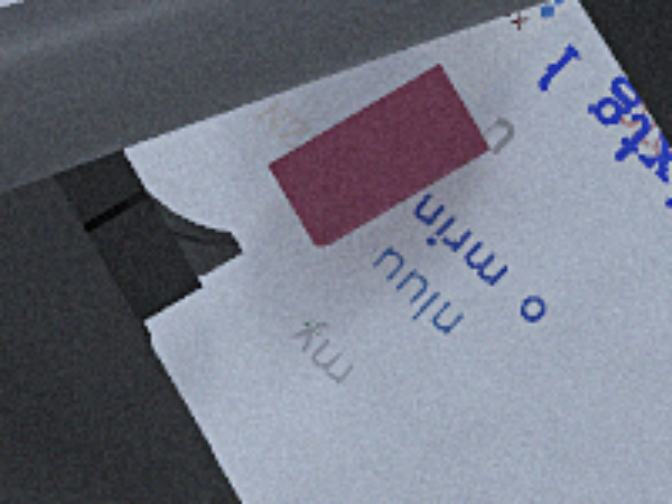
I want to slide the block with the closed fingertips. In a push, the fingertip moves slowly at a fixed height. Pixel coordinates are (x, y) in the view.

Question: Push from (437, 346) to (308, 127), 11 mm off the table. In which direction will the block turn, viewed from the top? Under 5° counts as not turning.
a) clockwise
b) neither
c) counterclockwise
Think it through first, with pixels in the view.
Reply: In the view, it goes mostly up.
The center of mass is at (382, 157).
The push's line passes left of the center of mass.
Pushing up, left of the center of mass, turns it clockwise.
Answer: a
